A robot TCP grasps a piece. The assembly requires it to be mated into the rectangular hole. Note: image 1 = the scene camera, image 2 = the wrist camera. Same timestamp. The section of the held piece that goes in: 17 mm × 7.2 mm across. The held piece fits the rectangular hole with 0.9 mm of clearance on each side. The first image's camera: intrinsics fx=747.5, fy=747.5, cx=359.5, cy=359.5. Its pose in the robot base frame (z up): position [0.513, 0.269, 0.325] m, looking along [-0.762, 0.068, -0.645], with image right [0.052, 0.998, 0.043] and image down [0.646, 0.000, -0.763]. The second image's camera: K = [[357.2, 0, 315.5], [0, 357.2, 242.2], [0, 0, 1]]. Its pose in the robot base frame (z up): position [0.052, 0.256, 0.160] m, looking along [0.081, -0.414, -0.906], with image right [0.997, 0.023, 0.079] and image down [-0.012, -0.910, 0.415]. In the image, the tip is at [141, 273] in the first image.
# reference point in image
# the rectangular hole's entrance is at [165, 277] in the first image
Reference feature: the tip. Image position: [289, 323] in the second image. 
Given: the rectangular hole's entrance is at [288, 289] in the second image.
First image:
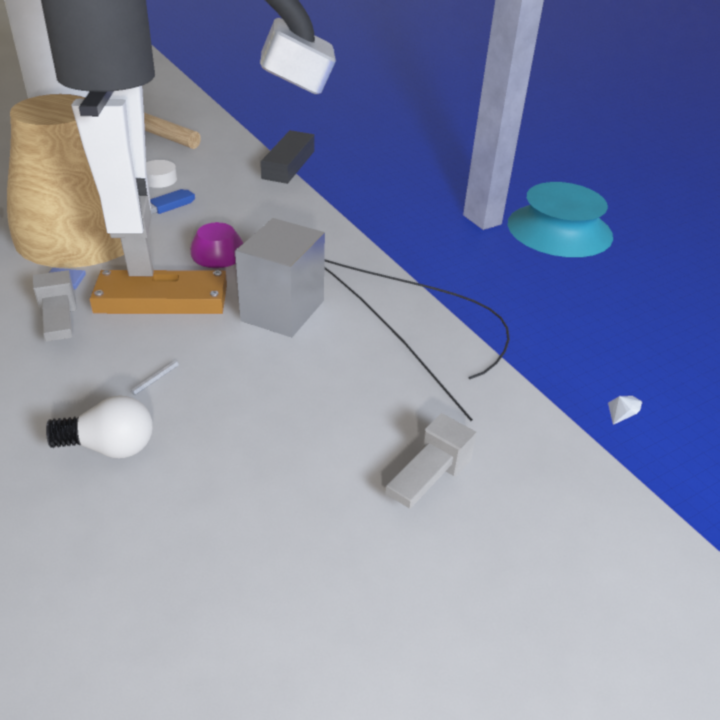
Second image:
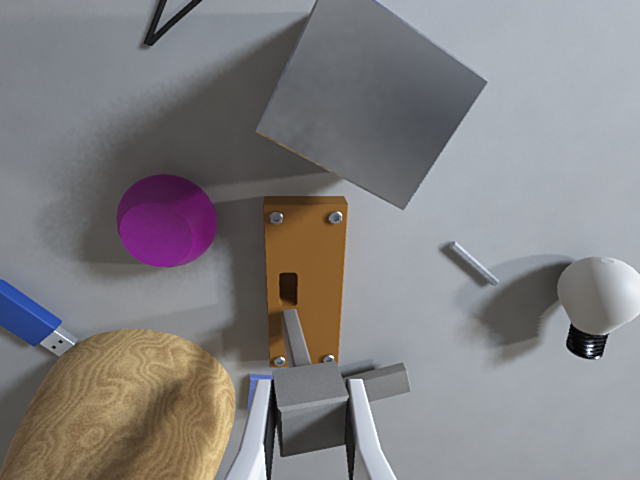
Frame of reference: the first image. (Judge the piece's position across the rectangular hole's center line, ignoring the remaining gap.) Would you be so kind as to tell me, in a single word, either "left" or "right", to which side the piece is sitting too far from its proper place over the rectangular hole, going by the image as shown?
left
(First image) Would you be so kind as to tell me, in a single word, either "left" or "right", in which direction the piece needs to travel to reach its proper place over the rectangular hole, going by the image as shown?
right
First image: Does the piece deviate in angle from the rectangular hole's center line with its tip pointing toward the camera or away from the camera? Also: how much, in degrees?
away, 7.5 degrees
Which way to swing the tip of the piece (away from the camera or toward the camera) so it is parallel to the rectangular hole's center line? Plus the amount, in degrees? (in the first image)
toward, 7.5 degrees
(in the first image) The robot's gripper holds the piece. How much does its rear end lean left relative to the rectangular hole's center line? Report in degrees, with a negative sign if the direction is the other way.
1.3
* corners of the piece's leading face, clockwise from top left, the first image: [130, 270], [153, 270], [152, 276], [129, 276]
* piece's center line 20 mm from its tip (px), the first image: [136, 251]
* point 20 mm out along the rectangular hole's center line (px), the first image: [162, 254]
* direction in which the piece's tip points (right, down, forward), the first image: [-0.06, 0.67, 0.74]
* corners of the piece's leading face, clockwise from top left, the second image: [282, 310], [295, 309], [295, 335], [283, 337]
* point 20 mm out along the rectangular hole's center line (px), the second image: [288, 314]
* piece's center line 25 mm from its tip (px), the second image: [297, 358]
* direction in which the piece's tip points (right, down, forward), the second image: [-0.21, -0.40, 0.89]
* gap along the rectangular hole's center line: 3.9 mm
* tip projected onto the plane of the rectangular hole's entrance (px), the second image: [289, 318]
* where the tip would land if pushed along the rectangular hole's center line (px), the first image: [142, 277]
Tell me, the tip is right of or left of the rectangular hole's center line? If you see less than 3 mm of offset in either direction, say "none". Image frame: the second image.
none
